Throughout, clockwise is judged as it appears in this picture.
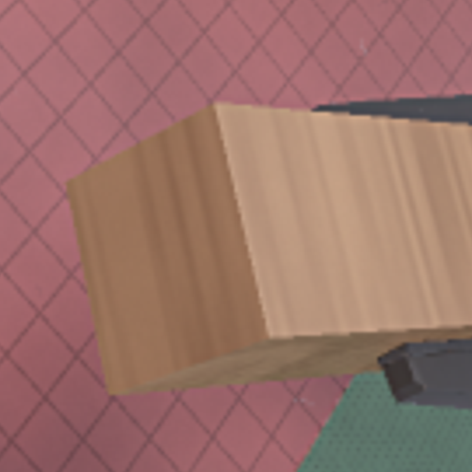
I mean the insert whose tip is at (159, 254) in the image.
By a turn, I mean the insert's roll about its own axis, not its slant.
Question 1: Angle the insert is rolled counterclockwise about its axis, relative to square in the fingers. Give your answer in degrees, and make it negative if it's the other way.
-7.8
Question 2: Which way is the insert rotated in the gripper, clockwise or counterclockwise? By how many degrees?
clockwise, 7.8 degrees
